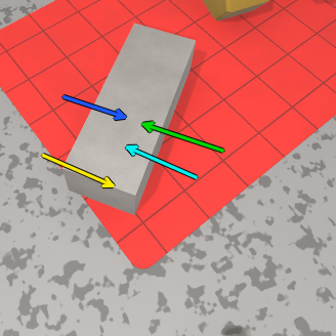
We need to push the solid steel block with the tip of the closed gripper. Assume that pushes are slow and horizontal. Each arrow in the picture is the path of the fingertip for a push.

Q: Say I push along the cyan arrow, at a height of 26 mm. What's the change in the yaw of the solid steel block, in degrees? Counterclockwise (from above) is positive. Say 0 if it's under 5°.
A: -34
